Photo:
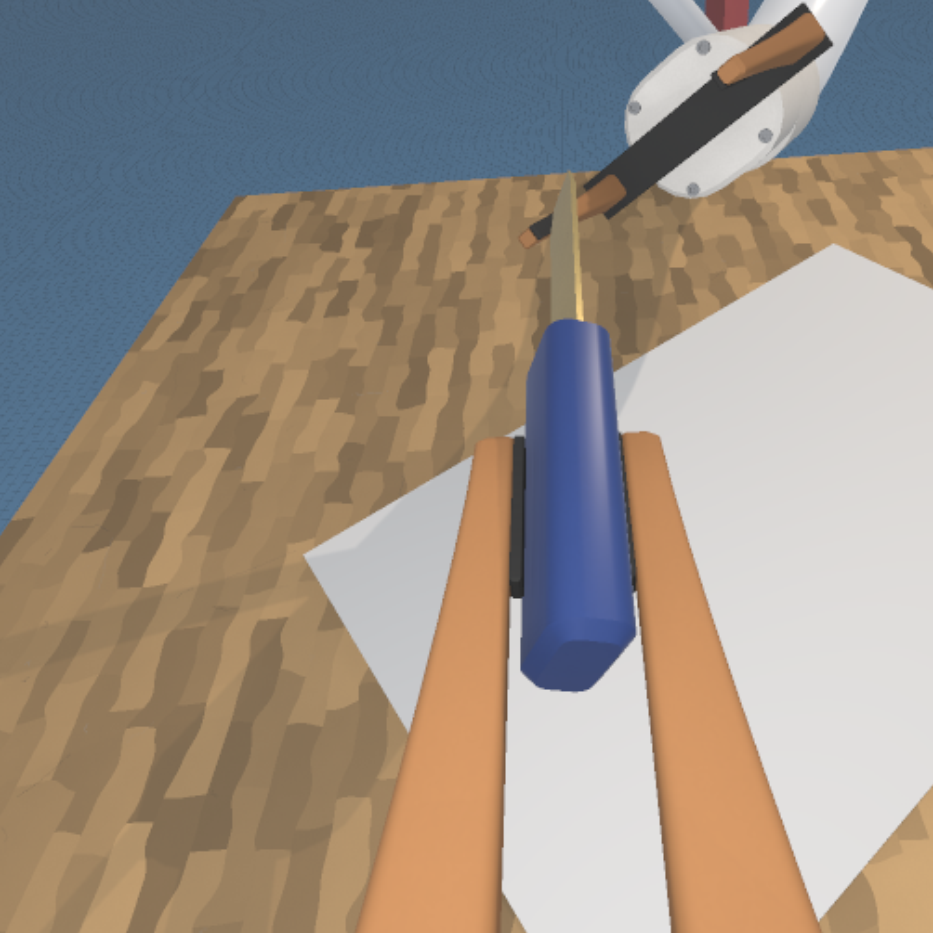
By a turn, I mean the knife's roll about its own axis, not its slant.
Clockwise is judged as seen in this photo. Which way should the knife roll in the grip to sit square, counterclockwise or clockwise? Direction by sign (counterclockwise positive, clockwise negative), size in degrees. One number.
19
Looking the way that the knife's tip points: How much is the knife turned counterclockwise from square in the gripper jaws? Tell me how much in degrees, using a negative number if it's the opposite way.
-19
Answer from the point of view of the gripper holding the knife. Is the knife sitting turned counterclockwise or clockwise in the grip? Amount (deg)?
clockwise, 19 degrees
